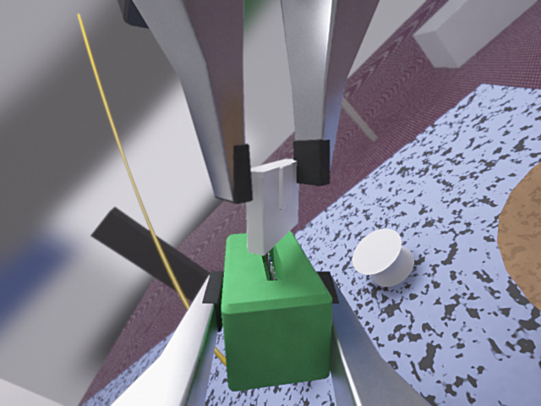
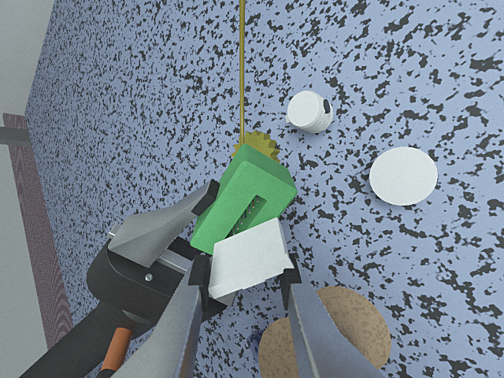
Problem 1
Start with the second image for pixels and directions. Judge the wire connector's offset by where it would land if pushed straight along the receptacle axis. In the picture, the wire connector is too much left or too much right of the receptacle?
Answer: Too much right

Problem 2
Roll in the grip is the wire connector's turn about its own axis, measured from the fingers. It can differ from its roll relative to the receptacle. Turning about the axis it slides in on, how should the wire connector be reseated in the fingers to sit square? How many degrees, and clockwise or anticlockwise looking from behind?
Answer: 27 degrees clockwise

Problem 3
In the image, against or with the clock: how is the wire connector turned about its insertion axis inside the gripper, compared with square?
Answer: against the clock

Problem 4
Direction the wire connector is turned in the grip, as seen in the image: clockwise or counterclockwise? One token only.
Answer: counterclockwise

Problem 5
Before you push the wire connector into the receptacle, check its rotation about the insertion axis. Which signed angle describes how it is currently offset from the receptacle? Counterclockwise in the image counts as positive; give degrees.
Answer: -31°

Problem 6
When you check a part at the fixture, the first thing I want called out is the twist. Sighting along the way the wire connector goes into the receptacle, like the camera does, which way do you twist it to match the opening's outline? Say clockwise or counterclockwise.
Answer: counterclockwise

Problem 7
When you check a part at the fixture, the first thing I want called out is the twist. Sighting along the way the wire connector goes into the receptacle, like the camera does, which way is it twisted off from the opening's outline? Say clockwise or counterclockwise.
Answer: clockwise

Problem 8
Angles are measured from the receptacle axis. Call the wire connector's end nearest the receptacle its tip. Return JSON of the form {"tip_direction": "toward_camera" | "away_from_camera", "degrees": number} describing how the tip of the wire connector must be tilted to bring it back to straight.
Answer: {"tip_direction": "away_from_camera", "degrees": 2}

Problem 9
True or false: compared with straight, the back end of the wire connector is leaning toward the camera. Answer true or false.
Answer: false

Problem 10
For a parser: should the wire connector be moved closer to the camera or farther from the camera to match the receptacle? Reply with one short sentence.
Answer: It should be moved closer to the camera.
